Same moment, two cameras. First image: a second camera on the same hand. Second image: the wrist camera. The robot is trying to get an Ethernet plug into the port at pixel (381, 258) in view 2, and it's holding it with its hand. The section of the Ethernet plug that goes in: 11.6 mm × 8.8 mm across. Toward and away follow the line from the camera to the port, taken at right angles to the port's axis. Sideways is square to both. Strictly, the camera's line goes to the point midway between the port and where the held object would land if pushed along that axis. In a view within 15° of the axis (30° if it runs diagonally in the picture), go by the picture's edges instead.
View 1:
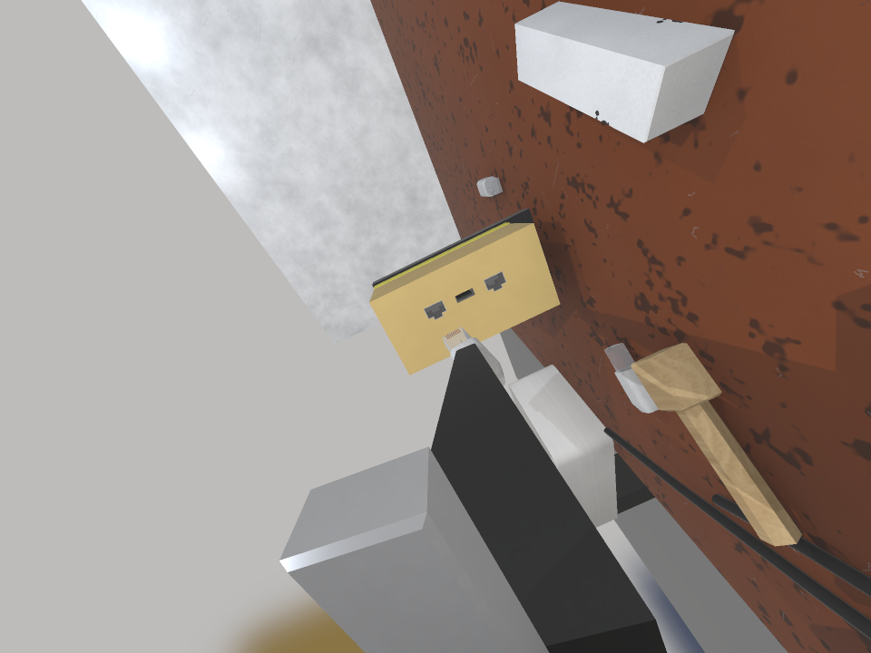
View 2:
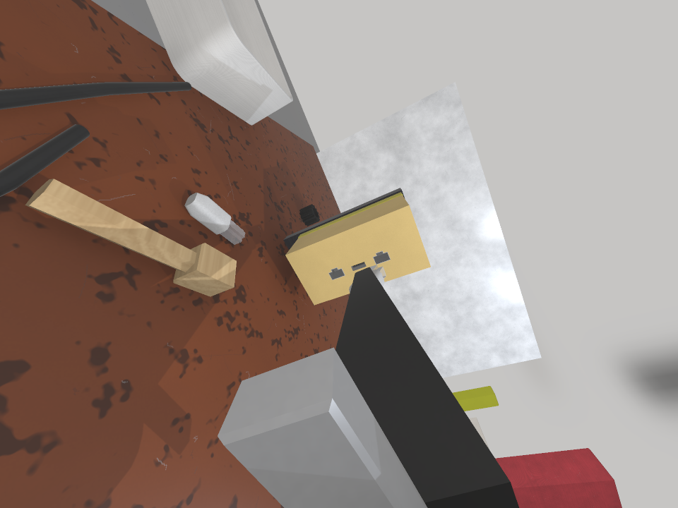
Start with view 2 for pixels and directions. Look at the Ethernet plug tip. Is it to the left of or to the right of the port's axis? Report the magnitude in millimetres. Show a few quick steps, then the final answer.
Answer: Tip at [376, 273], port at [381, 258]
Gap along the axis ≈ 35.5 mm
Pushed straight in, it lands at [375, 252]
Its miss has a component of 5.9 px to the left
Scale that way ≈ 1.24 px/mm
Offset = 5.9 / 1.24 = 4.8 mm
Answer: 4.8 mm left
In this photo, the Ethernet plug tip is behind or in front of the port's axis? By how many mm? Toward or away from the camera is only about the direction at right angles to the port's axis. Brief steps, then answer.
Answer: View 2: tip at [376, 273], port at [381, 258]
View 1: tip at [453, 336], port at [435, 309]
Let g be the gap along the axis, d the offset away from view 2's camera, and s the offset to the right in view 2
s ≈ -4.7 mm
In view 2 it looks 9.6 mm out along the axis: 0.42 g + 0.91 d + 0.03 s = 9.6
In view 1 it looks 16.5 mm out along the axis: 0.28 g - 0.93 d - 0.23 s = 16.5
Solving: g = 35.8 mm, d = -5.8 mm
Answer: 5.8 mm in front
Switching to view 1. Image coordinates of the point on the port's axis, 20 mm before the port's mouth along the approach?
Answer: [439, 319]
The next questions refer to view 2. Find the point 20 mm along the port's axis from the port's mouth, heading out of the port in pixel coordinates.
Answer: [383, 269]
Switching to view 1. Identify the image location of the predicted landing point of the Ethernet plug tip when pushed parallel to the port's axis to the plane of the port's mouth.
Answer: [444, 317]
